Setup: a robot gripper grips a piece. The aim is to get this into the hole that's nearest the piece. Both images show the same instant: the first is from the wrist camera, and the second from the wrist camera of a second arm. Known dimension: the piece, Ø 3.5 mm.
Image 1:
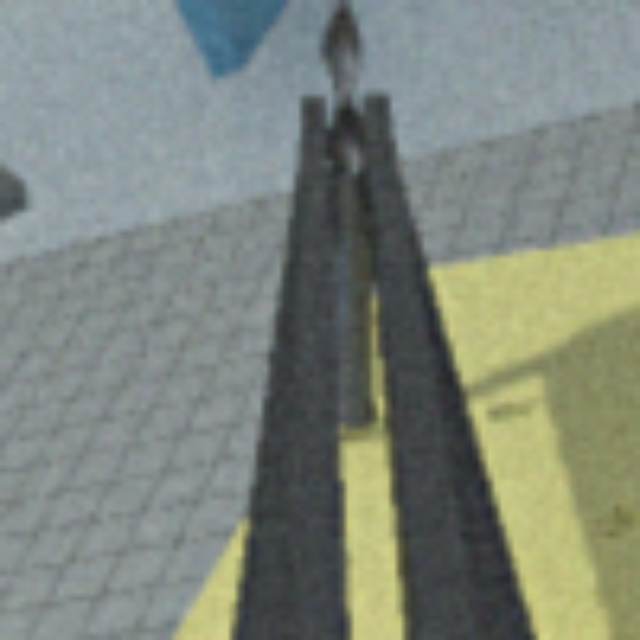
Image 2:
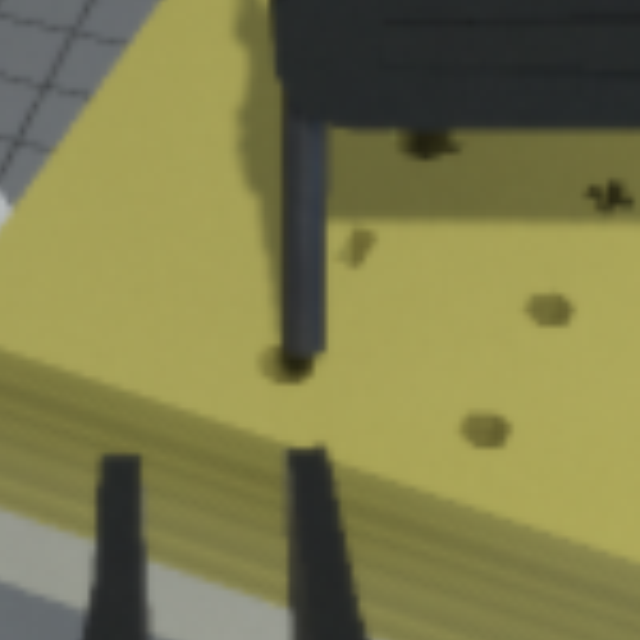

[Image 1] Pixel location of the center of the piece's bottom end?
(357, 422)
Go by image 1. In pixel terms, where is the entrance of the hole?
(365, 428)
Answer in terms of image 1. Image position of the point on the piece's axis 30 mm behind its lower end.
(344, 113)
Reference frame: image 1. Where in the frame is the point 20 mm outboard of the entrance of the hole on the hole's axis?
(277, 250)
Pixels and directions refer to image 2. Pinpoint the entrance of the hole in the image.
(286, 364)
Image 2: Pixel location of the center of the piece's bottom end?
(305, 350)
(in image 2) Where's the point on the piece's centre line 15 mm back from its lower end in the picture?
(305, 168)
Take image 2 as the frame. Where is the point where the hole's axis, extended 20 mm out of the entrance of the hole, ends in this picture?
(302, 169)
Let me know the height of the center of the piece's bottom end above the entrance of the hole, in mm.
1.6 mm
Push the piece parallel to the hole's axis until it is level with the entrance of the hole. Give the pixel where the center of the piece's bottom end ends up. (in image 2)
(303, 365)
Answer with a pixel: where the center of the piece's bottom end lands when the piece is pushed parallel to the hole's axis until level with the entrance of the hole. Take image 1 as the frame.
(364, 436)
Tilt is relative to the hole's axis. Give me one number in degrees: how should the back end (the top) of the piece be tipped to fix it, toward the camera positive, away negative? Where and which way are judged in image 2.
+20°
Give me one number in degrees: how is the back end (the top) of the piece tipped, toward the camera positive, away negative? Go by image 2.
-20°
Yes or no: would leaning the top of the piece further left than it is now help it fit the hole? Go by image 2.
no
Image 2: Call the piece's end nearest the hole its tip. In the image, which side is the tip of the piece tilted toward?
Right
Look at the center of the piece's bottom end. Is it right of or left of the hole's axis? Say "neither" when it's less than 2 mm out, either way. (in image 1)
neither
